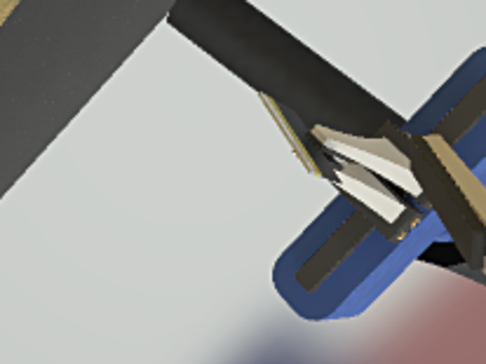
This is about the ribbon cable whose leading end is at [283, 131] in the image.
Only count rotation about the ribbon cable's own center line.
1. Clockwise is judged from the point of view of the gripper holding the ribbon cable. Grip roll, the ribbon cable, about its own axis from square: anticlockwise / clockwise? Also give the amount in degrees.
11.4° anticlockwise
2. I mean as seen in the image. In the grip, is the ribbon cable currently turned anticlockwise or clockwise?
Clockwise
